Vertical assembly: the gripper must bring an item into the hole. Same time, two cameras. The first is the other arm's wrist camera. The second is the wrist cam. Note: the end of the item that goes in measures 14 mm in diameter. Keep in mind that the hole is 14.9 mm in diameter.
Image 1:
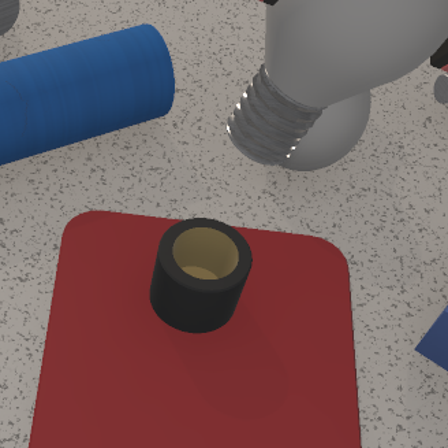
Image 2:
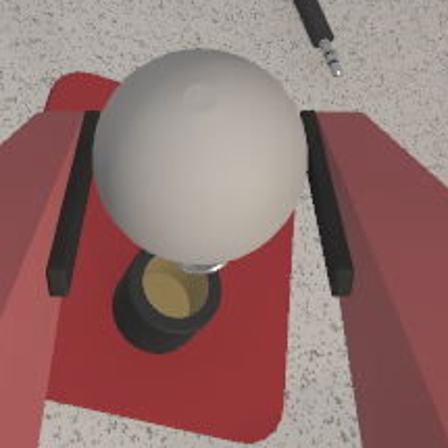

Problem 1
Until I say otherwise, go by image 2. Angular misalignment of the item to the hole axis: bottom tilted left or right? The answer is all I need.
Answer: right
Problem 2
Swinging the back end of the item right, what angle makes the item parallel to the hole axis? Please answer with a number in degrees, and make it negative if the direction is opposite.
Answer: 18
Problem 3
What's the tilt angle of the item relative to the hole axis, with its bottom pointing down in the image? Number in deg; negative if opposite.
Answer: -2
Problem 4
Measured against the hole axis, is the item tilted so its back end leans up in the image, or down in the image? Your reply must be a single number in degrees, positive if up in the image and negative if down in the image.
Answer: -2
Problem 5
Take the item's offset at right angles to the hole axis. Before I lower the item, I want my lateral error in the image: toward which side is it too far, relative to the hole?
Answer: The left.
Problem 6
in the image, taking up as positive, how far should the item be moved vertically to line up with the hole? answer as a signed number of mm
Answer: +2.6 mm
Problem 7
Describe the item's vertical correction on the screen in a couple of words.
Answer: Move it up
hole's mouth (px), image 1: [205, 252]
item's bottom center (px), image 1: [256, 140]
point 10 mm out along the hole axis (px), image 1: [214, 222]
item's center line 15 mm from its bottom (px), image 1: [302, 74]
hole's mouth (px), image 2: [176, 283]
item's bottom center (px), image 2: [200, 238]
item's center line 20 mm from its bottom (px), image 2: [200, 190]
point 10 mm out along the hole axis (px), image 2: [189, 266]
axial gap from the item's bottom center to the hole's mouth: 29.7 mm
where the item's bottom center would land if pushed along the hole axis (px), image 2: [156, 293]
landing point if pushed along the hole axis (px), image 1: [223, 244]
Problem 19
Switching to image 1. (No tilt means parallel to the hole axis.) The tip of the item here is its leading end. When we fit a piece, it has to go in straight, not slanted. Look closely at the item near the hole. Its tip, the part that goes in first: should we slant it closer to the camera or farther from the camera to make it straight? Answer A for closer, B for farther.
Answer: B
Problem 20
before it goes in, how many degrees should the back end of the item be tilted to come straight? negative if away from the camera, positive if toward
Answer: +9°
